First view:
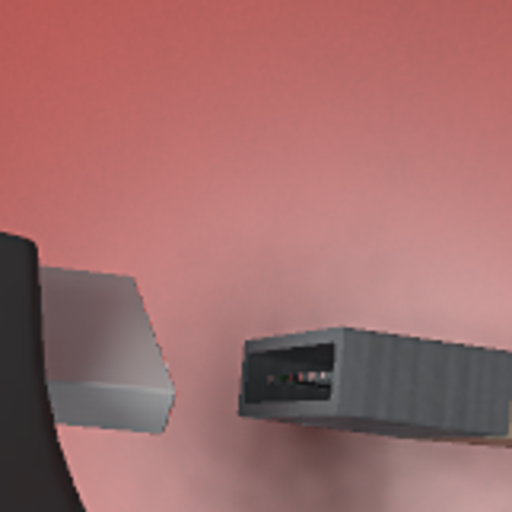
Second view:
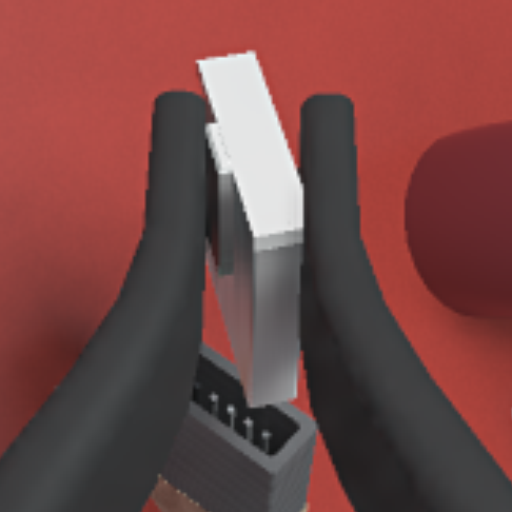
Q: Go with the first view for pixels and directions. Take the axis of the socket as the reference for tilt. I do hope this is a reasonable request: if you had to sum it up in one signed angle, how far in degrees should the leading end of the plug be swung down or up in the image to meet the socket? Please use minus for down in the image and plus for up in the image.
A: -1.6°
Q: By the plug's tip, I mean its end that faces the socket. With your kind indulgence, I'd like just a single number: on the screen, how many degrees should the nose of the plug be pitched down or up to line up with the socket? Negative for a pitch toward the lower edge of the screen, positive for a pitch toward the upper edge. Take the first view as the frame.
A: -1.6°
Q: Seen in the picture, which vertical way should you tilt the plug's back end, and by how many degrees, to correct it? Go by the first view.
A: Up, 1.6°
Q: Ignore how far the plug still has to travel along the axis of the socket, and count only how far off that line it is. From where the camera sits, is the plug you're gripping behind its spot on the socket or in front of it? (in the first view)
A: In front
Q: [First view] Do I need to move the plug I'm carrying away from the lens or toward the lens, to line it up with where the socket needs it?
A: I need to move it away from the lens.
